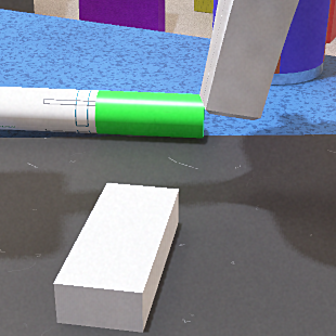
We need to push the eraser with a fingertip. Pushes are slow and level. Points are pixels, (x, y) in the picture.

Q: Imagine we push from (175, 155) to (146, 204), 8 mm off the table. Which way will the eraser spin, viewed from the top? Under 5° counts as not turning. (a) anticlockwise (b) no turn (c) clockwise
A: b
